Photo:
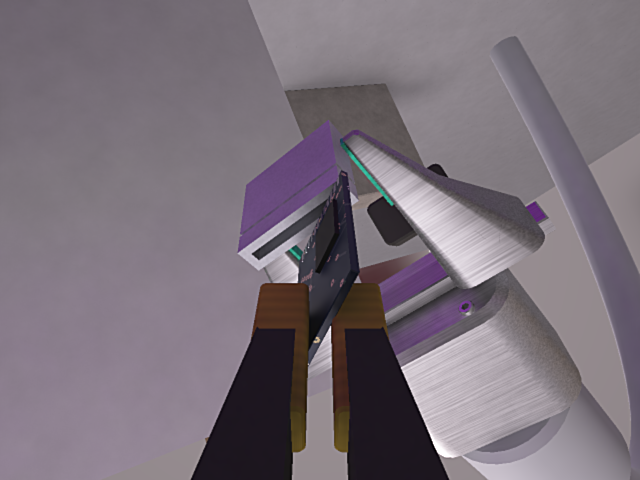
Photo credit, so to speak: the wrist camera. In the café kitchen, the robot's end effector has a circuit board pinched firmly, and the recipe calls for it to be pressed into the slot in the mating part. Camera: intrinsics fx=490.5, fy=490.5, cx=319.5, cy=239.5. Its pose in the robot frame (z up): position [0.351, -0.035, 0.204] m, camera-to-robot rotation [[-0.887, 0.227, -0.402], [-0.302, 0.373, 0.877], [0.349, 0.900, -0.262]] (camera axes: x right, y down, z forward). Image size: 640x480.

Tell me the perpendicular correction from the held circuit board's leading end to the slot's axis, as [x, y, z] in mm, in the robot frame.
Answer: [5.6, 4.5, 0.0]
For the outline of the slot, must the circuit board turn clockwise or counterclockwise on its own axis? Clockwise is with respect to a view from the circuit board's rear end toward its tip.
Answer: Clockwise
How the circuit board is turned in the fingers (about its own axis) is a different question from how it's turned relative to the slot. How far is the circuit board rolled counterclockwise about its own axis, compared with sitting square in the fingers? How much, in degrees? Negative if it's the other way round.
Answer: -22
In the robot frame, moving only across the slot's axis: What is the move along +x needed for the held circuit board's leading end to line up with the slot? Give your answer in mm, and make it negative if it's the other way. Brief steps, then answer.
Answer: Move right ≈ -6.5 mm, along [-0.91, -0.31, 0.28]
Move farther from the camera ≈ 3.1 mm, along [-0.10, 0.81, 0.58]
x: -6.5 × -0.91 + 3.1 × -0.1 = 5.6 mm
Final answer: +5.6
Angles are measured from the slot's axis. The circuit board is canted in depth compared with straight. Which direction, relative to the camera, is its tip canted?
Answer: Away from the camera
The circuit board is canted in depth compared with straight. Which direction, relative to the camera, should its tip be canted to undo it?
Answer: Toward the camera
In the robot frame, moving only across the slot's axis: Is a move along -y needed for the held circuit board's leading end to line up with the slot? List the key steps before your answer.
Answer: Move right ≈ -6.5 mm, along [-0.91, -0.31, 0.28]
Move farther from the camera ≈ 3.1 mm, along [-0.10, 0.81, 0.58]
y: -6.5 × -0.31 + 3.1 × 0.81 = 4.5 mm
Final answer: No
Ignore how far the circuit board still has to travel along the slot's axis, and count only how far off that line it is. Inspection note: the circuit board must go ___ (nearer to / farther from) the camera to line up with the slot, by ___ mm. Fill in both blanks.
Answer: Farther from, 3.1 mm
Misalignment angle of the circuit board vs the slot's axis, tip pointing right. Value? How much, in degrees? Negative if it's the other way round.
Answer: +3
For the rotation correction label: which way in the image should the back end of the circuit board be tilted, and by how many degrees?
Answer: Right, 3°
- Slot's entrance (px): (296, 227)
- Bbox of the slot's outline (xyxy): [251, 191, 344, 260]
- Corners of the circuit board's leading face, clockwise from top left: (341, 169), (347, 172), (304, 262), (299, 260)
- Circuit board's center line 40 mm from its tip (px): (322, 326)
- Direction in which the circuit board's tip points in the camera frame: [0.00, -0.51, 0.86]
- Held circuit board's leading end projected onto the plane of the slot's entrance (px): (321, 215)
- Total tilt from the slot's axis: 7°
